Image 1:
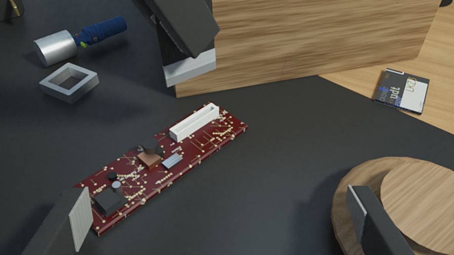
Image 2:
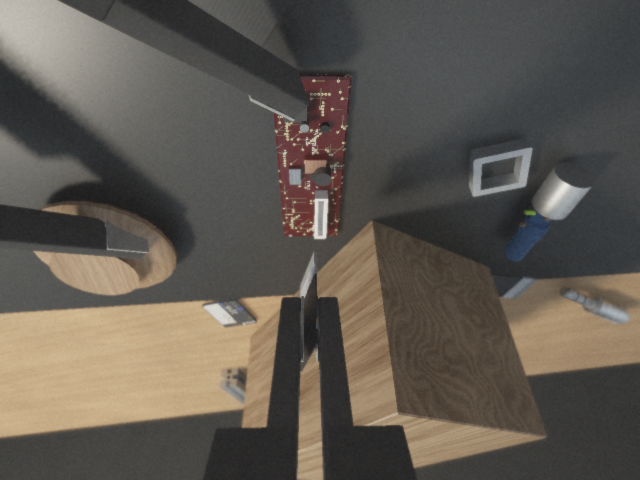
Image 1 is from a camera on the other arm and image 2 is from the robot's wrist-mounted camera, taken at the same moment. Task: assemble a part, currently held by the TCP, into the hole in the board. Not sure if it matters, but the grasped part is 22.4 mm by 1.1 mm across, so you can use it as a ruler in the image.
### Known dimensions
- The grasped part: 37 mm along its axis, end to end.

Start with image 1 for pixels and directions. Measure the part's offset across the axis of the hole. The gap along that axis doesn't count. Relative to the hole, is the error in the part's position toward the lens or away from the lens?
Toward the lens

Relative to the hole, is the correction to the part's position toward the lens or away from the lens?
Away from the lens

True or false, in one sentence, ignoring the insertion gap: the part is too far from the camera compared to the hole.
False, it is not too far from the camera.

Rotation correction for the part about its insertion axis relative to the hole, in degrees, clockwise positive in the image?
-13.9

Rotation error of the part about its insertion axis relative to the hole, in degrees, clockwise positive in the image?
+13.9

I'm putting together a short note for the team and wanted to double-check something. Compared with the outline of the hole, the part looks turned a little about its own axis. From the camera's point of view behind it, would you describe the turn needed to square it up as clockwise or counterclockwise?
Counterclockwise

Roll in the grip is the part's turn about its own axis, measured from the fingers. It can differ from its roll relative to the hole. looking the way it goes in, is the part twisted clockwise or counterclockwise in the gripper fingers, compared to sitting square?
clockwise

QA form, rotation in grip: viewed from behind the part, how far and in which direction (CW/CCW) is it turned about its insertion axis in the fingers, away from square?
13.9° CW
